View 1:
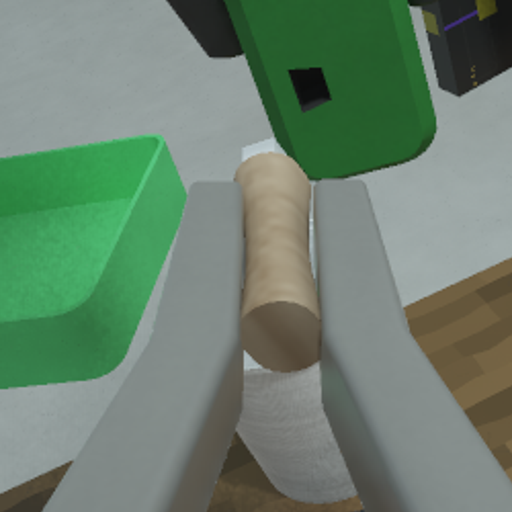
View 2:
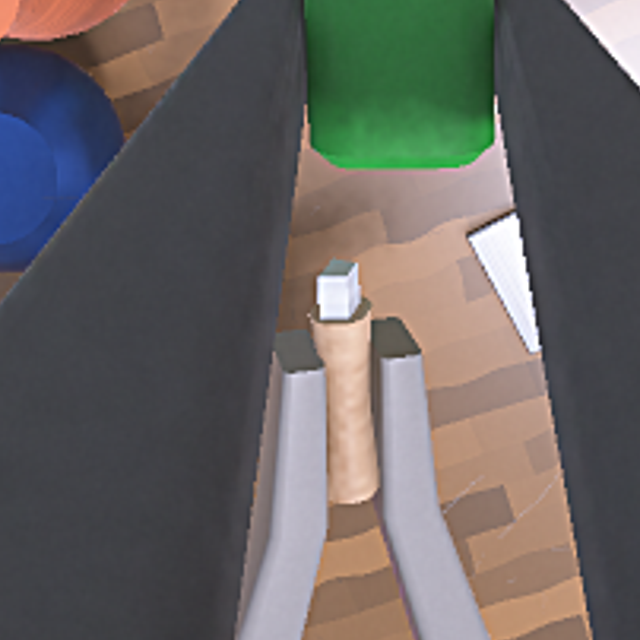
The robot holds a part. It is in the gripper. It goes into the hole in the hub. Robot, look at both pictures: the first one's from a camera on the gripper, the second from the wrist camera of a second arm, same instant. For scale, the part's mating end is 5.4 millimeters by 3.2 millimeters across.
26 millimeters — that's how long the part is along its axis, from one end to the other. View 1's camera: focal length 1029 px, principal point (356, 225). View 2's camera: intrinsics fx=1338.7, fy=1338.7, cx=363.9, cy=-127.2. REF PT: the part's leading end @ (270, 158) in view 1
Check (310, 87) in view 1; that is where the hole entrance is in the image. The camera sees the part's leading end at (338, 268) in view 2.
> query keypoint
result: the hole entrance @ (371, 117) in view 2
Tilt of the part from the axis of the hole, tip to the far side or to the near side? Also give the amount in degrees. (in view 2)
0°
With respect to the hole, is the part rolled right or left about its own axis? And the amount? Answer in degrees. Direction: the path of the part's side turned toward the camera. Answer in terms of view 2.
15° left
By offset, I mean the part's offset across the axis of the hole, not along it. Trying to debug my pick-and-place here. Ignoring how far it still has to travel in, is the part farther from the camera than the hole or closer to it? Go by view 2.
Closer
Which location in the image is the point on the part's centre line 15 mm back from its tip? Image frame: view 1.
(277, 252)
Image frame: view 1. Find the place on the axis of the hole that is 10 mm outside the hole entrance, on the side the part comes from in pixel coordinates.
(315, 135)
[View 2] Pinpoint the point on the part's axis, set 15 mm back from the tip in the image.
(345, 393)
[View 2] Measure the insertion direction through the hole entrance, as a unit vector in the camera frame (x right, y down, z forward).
[-0.02, -0.99, -0.12]
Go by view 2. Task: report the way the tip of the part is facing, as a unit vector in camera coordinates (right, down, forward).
[-0.05, -0.99, -0.12]
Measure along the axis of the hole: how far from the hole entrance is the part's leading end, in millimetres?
17 mm
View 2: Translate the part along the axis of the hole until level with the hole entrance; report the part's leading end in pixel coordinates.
(334, 125)
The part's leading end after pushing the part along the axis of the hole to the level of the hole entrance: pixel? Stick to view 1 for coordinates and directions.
(268, 74)
